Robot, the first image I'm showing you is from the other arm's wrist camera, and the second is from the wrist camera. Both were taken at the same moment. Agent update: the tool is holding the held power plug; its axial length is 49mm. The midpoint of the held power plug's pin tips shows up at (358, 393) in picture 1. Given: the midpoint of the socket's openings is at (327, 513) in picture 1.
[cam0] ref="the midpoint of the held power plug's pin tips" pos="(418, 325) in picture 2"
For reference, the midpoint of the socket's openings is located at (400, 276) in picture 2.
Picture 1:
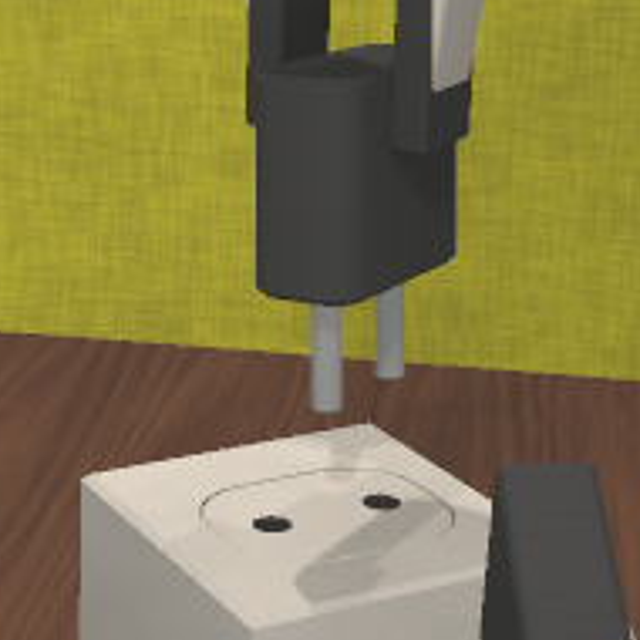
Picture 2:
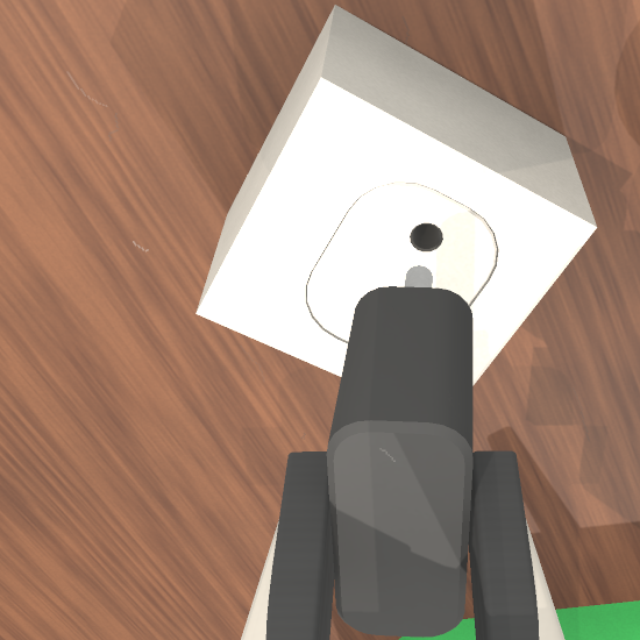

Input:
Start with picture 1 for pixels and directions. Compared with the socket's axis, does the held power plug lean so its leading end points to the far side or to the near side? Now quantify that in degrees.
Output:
near side, 4°
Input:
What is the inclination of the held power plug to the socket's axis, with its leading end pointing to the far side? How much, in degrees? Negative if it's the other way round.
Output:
-4
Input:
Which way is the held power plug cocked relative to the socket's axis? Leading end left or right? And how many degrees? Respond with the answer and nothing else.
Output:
right, 2°
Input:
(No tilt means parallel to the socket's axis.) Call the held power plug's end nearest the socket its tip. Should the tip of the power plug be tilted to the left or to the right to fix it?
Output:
The tip should be tilted to the left.
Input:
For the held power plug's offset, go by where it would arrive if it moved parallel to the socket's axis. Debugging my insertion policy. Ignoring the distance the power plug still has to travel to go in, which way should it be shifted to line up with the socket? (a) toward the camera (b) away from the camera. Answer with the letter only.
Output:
a
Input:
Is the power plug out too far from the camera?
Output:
Yes
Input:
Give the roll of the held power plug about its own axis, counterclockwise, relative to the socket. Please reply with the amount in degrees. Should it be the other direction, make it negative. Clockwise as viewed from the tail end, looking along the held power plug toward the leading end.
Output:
30
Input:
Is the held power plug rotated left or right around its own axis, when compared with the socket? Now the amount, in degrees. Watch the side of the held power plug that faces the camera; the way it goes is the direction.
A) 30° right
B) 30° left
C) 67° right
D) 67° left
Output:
A
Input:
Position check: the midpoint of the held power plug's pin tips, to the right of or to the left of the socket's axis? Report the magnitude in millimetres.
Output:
right, 3.8 mm
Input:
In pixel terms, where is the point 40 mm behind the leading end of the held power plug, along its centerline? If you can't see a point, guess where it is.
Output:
(359, 125)
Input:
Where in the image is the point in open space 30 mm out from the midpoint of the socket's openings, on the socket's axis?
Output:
(335, 323)
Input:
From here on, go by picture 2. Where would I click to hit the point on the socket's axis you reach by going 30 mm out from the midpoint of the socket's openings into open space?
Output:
(400, 376)
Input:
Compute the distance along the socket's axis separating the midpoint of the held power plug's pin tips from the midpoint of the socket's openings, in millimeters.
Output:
19.1 mm
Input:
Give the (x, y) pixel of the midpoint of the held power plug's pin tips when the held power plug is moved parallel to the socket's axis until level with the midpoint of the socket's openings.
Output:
(417, 265)
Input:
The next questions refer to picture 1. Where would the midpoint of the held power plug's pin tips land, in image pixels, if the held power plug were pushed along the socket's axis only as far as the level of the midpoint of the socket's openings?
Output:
(353, 512)
